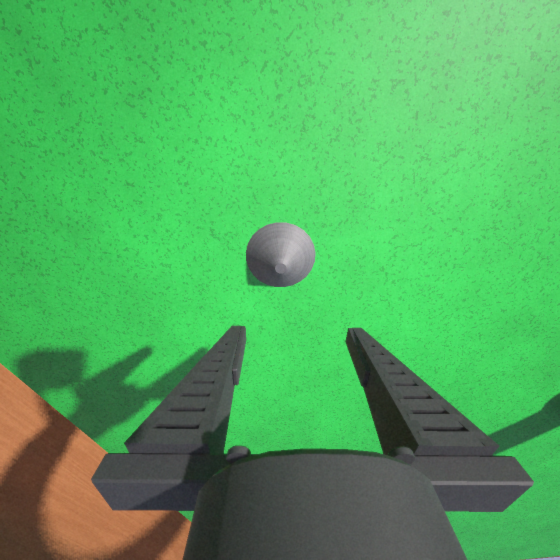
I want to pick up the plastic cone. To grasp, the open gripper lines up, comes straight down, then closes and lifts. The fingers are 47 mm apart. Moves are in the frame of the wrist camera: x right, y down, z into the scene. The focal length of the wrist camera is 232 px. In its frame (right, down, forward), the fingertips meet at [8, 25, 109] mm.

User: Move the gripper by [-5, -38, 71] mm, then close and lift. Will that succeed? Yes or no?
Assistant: No

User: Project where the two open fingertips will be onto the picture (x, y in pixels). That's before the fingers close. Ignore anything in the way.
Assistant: [253, 263] and [314, 264]
